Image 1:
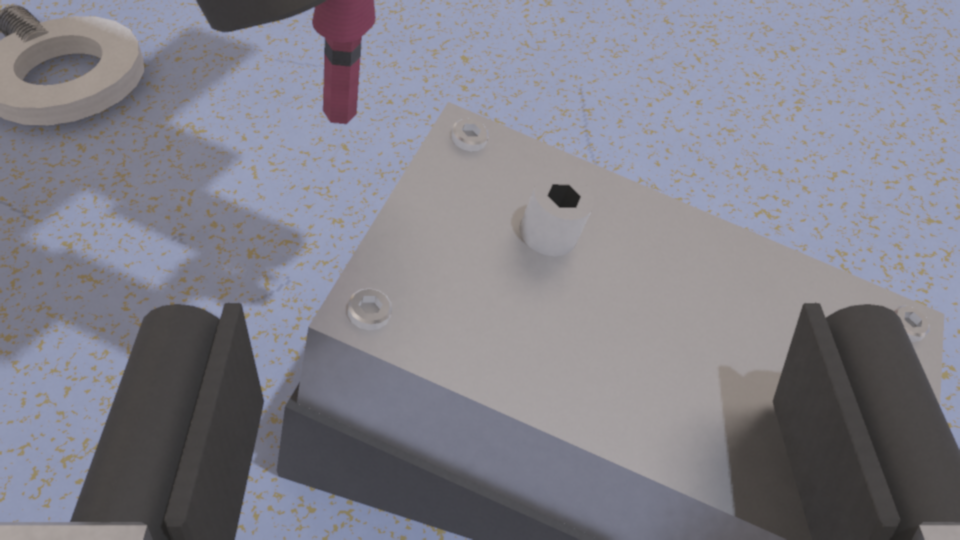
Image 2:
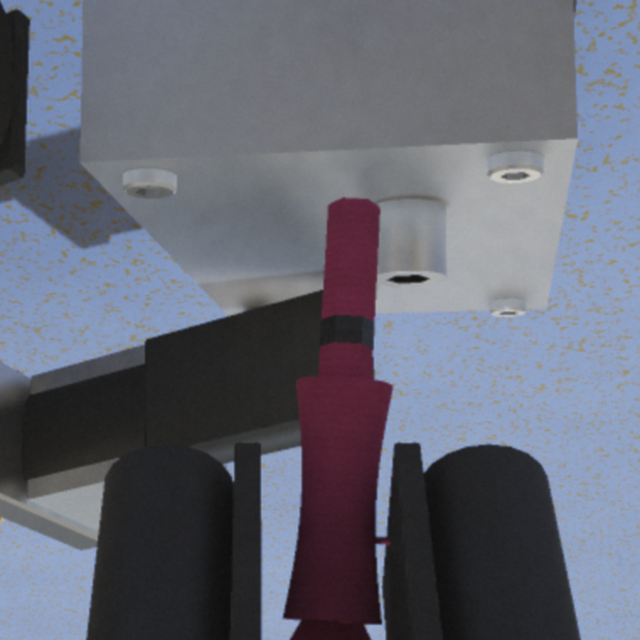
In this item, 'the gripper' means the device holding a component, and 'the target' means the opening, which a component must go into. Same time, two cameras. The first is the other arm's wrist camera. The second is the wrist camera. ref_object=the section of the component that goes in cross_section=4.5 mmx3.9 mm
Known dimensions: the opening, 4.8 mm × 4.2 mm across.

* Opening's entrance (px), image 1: [564, 196]
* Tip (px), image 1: [339, 113]
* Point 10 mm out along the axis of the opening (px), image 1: [587, 142]
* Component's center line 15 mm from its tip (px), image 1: [343, 24]
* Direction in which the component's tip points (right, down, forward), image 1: [-0.15, 0.59, 0.80]
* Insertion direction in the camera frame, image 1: [-0.22, 0.60, 0.77]
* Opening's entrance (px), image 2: [408, 279]
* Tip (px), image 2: [354, 204]
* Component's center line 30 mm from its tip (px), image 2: [335, 558]
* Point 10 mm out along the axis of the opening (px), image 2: [409, 372]
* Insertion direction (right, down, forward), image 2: [0.00, -0.99, 0.14]
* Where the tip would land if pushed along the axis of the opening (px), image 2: [354, 201]
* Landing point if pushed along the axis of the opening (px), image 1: [339, 115]

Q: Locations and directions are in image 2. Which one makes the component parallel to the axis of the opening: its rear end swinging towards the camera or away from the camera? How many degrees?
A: Away, 3°

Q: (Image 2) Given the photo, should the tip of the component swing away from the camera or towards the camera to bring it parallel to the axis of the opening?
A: Towards

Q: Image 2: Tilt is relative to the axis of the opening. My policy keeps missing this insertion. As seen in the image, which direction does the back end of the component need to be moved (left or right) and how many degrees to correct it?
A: Right, 3 degrees

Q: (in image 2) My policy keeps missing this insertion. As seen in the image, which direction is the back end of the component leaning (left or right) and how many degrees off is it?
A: Left, 3 degrees

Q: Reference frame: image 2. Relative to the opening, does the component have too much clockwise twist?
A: Yes.

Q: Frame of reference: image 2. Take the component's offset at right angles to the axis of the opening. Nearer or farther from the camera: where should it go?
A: farther

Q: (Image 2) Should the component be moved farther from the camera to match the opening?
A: Yes
